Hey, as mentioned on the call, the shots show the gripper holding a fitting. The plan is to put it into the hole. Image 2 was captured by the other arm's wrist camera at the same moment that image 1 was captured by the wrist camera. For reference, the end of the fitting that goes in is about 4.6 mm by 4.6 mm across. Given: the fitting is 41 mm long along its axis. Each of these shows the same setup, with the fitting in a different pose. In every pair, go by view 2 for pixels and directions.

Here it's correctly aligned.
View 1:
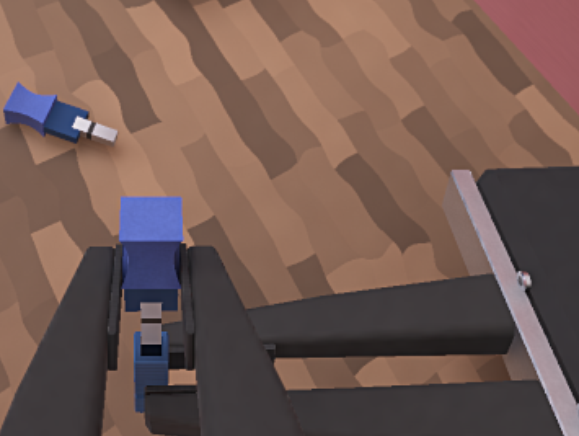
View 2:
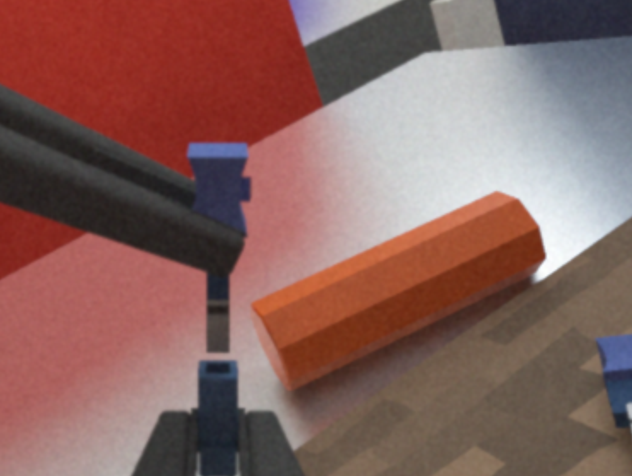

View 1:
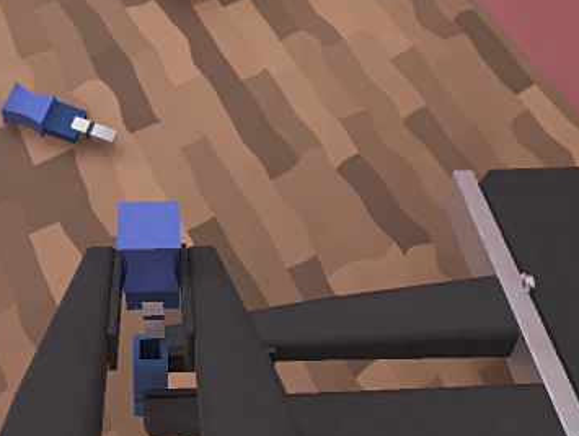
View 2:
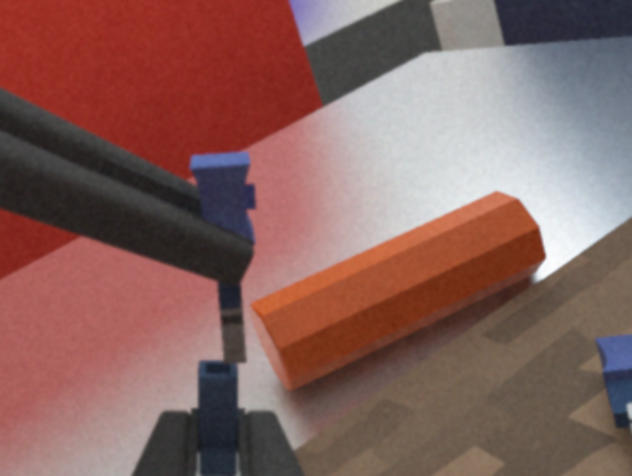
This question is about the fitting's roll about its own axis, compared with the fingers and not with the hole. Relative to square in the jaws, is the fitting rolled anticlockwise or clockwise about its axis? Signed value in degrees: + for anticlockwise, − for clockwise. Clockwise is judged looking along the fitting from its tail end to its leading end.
0
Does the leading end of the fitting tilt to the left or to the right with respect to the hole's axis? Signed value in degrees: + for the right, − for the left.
4
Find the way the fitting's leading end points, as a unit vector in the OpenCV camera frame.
[0.07, 0.97, 0.22]
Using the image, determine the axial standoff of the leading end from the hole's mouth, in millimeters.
2.5

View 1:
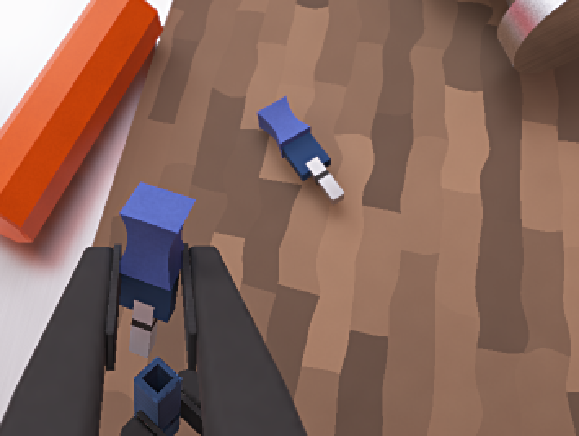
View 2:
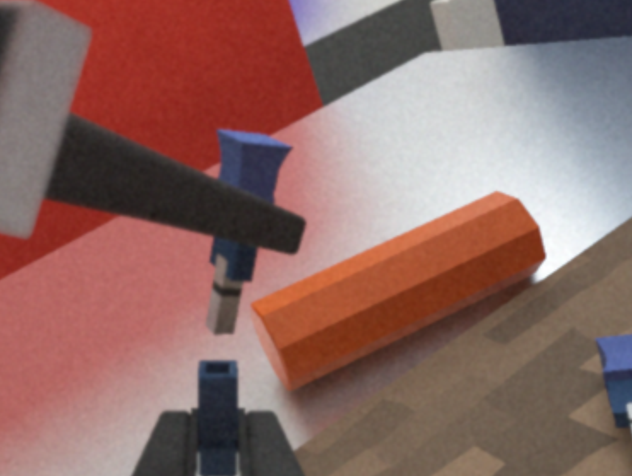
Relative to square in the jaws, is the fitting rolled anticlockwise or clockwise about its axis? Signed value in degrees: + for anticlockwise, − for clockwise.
-22
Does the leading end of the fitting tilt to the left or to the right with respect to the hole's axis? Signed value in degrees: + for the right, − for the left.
-10
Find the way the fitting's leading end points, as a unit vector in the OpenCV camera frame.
[-0.17, 0.97, 0.20]
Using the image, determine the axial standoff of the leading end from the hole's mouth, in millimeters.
5.8
